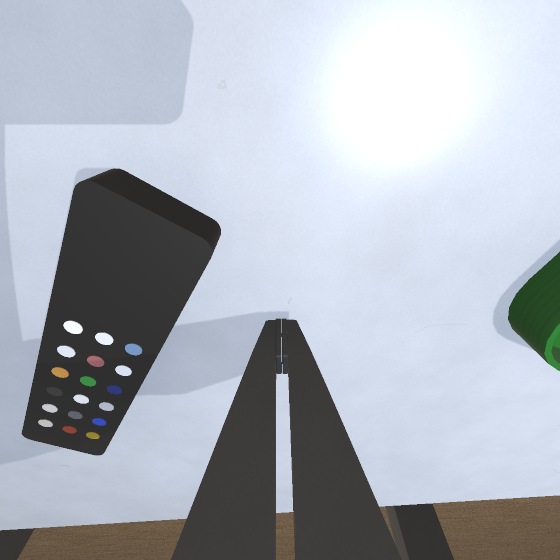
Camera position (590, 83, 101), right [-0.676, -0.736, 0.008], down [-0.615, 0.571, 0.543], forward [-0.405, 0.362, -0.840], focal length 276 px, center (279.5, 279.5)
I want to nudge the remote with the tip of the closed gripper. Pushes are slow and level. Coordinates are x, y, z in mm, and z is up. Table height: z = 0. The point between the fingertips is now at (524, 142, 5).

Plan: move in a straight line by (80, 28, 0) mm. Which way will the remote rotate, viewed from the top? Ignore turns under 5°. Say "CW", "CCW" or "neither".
CCW

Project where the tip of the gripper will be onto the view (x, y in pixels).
(85, 249)

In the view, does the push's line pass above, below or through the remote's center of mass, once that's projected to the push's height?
Above it

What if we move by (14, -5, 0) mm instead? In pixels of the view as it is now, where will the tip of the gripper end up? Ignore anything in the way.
(268, 303)

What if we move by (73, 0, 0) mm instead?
(144, 215)
